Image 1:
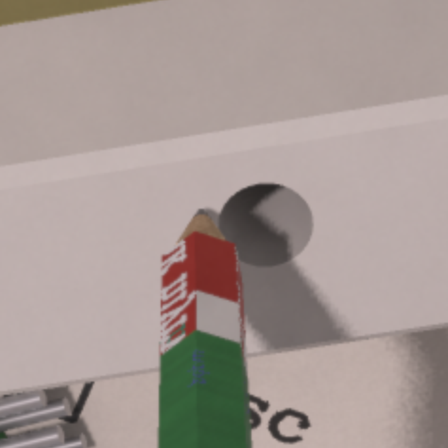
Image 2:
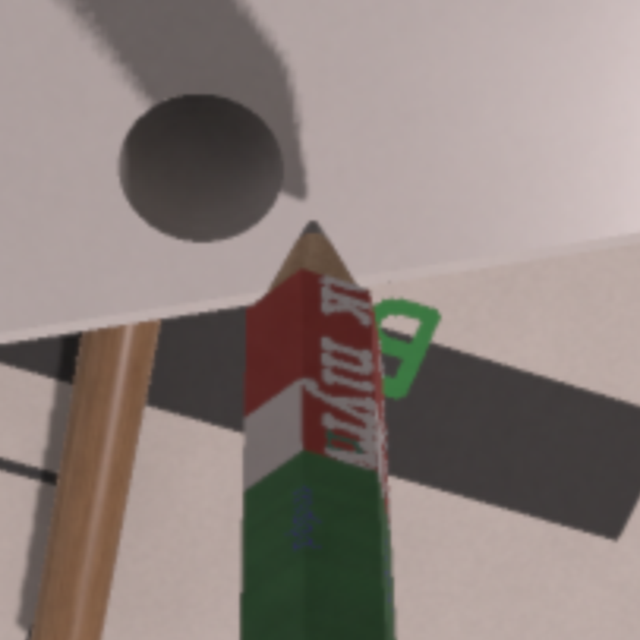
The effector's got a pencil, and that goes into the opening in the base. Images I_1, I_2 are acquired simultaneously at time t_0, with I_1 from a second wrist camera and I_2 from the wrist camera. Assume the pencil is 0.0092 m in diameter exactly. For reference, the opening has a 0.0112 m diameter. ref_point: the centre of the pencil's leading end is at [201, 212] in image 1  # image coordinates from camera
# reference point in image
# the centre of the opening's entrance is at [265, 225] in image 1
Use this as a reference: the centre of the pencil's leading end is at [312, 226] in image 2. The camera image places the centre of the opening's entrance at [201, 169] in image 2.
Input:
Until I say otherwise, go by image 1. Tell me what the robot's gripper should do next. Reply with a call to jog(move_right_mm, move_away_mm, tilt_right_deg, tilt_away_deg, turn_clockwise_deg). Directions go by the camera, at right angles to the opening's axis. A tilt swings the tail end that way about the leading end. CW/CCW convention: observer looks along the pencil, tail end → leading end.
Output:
jog(7.3, 3.5, 0, 2, 0)
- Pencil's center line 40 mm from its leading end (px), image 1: [205, 407]
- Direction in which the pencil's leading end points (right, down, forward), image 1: [-0.05, -0.54, 0.84]
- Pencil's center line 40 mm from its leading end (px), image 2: [318, 582]
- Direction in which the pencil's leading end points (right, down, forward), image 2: [-0.05, -0.59, 0.81]
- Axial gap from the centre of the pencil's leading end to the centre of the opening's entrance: 2.3 mm
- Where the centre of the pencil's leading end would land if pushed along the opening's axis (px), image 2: [312, 210]
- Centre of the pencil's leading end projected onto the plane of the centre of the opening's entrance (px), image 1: [201, 202]
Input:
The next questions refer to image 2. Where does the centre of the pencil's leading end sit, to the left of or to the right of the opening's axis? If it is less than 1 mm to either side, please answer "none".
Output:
Right
